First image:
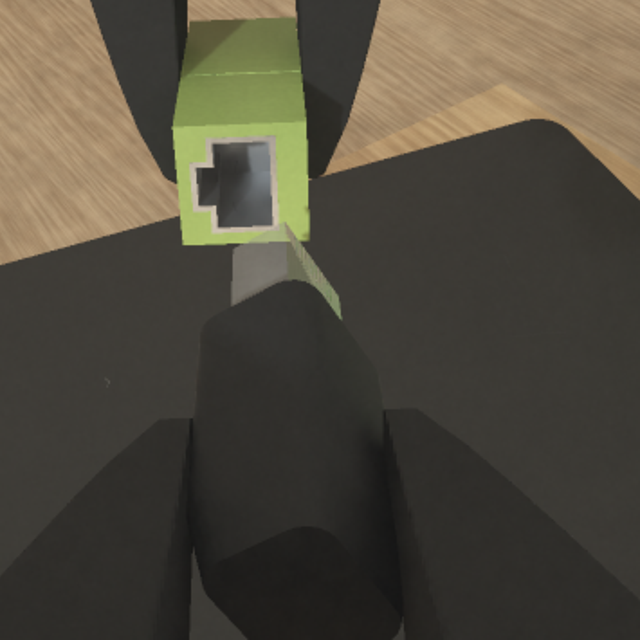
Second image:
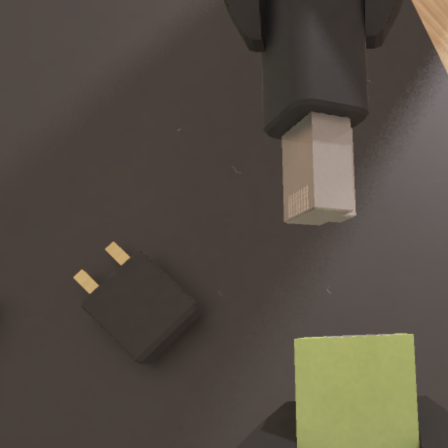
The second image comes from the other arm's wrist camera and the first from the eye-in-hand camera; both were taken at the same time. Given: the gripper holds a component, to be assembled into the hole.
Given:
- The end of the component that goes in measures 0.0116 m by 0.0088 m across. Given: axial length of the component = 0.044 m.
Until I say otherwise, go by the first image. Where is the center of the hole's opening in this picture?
[243, 185]
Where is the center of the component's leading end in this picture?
[286, 271]
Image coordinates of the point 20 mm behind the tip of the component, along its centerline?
[292, 390]
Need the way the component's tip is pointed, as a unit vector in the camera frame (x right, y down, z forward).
[-0.03, -0.46, 0.89]
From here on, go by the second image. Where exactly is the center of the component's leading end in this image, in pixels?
[317, 217]
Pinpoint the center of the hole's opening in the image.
[353, 336]
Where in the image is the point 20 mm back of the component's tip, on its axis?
[313, 96]
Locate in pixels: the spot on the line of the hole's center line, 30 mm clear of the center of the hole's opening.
[346, 145]
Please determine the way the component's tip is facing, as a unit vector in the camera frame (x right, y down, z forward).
[0.04, 0.99, -0.12]
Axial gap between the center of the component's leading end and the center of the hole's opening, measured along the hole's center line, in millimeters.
18.7 mm
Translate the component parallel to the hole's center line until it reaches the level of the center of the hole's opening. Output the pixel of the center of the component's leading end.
[321, 337]
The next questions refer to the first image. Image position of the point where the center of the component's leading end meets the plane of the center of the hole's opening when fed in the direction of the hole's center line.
[282, 190]
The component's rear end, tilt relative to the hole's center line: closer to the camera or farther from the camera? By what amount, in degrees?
0.3° farther
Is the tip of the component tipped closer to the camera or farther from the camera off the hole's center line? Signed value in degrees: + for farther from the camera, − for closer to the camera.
-0.3
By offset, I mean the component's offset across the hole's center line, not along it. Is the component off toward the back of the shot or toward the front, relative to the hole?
Toward the back
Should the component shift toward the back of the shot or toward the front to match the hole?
Toward the front
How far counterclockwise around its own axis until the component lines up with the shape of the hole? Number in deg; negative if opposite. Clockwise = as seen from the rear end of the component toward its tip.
-29.3
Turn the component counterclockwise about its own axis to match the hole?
no
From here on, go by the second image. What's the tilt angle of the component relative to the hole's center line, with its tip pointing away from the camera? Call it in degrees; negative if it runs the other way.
-0.3
